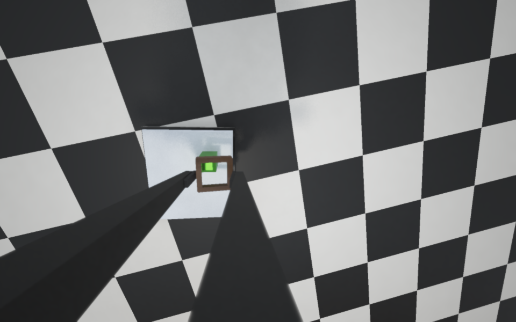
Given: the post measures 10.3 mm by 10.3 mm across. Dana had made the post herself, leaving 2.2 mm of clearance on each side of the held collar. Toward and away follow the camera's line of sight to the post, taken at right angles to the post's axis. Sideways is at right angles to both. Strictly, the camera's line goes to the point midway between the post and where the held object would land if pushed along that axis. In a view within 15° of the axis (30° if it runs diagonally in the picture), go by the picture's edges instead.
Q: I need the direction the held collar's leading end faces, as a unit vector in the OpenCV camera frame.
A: [-0.25, -0.27, 0.93]

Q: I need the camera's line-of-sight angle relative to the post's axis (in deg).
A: 17°

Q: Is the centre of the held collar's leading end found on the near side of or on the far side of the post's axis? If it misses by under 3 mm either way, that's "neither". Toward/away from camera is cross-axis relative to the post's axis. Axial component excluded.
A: neither

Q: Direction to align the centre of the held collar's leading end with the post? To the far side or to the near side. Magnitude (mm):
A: Near side, 1.6 mm

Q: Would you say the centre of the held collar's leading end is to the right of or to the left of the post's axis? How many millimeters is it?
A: Right, 5.5 mm

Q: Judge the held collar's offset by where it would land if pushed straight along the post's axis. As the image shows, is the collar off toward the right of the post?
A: Yes

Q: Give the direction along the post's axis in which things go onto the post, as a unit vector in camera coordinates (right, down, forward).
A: [-0.12, -0.24, 0.96]

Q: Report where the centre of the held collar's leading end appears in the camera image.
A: (214, 172)

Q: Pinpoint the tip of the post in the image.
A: (207, 165)

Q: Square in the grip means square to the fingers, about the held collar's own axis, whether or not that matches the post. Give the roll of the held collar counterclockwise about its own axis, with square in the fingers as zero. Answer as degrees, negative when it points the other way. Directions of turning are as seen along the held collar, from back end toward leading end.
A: 0

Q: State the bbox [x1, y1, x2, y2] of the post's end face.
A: [201, 160, 212, 170]

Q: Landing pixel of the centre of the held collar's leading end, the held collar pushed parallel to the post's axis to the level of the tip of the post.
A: (215, 170)
